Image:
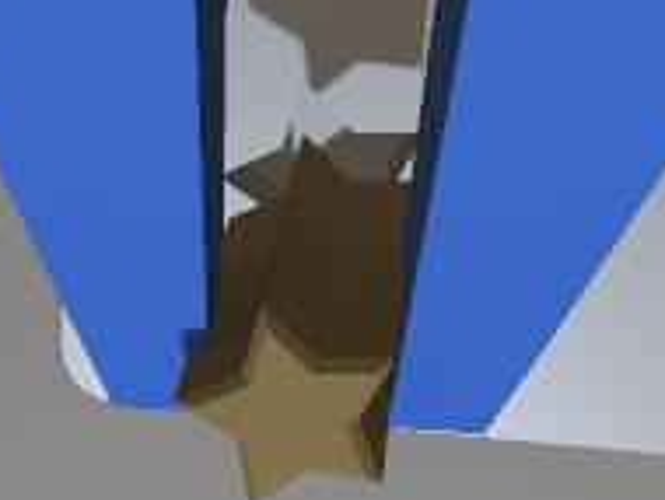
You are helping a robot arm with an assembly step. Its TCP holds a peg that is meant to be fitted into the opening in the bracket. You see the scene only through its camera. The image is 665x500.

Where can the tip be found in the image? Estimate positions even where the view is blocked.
(328, 224)
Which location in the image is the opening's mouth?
(328, 186)
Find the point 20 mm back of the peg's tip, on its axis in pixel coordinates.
(305, 343)
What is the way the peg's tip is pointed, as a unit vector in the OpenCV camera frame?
[0.08, -0.57, 0.82]
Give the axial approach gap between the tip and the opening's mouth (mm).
10.1
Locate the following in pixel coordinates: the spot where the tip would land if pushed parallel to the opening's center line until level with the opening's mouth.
(331, 171)
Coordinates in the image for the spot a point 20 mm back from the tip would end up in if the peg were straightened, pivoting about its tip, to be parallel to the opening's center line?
(321, 349)
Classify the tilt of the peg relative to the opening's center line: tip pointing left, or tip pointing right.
Right
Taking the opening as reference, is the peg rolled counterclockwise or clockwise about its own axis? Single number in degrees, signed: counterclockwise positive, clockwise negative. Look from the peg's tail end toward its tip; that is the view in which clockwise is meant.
1
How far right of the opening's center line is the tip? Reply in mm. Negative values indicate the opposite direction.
0.2
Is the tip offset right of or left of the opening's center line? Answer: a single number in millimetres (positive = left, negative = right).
-0.2
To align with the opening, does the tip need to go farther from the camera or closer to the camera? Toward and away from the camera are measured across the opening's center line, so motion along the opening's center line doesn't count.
Farther
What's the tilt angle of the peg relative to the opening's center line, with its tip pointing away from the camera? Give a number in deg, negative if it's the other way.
1
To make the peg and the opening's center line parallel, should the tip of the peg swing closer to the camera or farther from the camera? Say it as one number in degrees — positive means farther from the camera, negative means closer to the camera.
-1
